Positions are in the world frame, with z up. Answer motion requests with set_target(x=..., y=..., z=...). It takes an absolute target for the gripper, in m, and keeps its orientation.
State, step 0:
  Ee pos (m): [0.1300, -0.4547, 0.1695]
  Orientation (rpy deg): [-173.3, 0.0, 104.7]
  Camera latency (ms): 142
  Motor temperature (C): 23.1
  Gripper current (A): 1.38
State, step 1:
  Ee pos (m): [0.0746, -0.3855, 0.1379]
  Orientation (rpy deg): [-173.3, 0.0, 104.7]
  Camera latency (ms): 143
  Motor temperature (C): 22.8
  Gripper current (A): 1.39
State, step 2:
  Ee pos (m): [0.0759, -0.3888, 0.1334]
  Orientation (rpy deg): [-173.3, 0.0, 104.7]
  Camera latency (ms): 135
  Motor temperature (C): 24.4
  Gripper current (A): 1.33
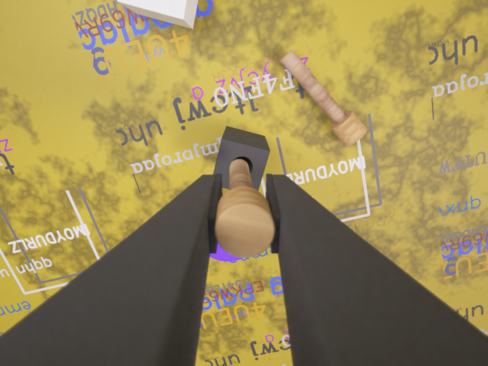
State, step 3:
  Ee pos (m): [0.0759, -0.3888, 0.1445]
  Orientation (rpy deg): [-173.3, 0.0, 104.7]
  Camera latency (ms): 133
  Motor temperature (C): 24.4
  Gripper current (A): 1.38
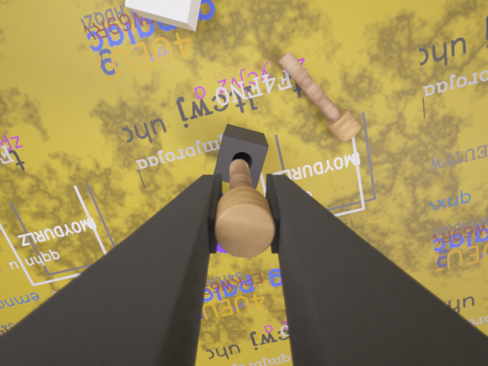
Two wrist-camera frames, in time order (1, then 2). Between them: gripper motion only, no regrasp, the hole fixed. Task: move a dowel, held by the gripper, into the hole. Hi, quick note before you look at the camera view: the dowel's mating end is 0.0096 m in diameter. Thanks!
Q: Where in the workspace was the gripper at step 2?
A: [0.0759, -0.3888, 0.1334]

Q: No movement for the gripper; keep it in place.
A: set_target(x=0.0759, y=-0.3888, z=0.1445)
